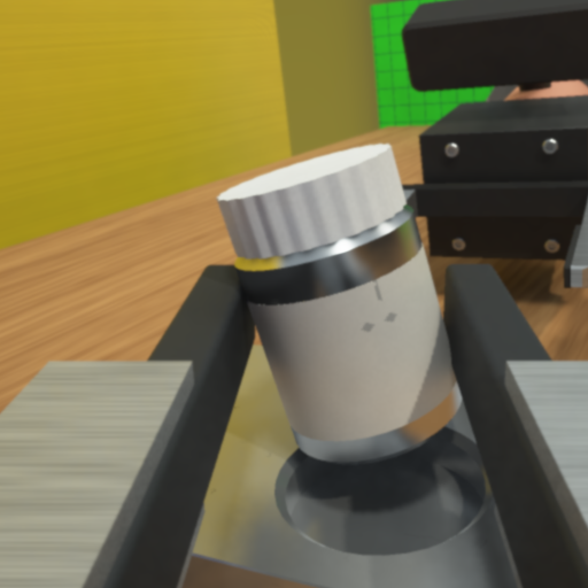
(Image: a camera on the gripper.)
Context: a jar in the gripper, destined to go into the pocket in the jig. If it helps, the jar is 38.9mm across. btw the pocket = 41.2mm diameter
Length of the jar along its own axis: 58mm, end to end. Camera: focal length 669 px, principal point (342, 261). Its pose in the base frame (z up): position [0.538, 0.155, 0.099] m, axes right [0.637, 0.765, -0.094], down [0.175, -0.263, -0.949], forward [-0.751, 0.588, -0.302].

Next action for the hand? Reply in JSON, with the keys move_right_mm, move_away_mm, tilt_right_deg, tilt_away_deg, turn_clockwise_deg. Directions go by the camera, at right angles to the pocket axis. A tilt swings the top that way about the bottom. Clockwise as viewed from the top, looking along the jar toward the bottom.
{"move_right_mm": -0.3, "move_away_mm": -15.2, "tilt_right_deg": 11, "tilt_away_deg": -2, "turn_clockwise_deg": 0}
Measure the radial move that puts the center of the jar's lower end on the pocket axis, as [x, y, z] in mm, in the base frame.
[11.4, -10.0, 0.0]
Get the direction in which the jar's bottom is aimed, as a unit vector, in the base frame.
[0.15, 0.12, -0.98]
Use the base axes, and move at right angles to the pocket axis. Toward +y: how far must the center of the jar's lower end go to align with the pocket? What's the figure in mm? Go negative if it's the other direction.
-10
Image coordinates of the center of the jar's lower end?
(379, 417)
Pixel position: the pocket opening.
(383, 476)
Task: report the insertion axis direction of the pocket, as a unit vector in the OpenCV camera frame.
[0.09, 0.95, 0.30]
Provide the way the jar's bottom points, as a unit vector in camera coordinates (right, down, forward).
[0.28, 0.93, 0.25]
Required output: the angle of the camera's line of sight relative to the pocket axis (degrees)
54 degrees
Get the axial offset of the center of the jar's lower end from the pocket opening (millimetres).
5 mm
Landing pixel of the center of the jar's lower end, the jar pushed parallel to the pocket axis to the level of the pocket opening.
(381, 435)
